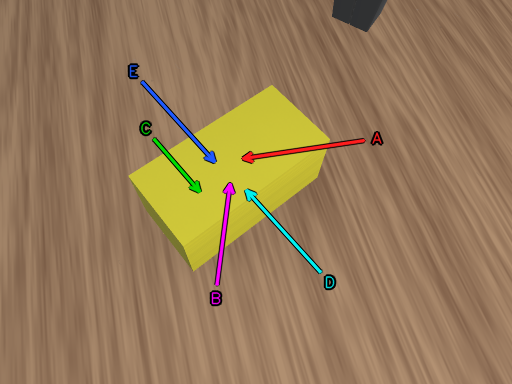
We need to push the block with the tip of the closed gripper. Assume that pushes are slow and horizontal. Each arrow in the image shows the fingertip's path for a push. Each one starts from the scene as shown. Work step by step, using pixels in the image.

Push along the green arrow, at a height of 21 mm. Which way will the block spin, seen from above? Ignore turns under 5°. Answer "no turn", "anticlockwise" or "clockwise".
Center of mass: (233, 176)
Path: (154, 139) to (199, 190)
Looking along the push, its line passes 17 mm right of the center of mass.
Pushing on the right turns it counterclockwise.
Answer: anticlockwise

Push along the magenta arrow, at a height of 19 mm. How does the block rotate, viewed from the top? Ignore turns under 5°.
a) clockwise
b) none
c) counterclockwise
Center of mass: (233, 176)
Path: (217, 284) to (230, 184)
Looking along the push, its line passes 1 mm left of the center of mass.
The fingertip meets that side 45° from head-on, so it slides along it, and the force ends up left of the center of mass.
That turns it clockwise.
Answer: a
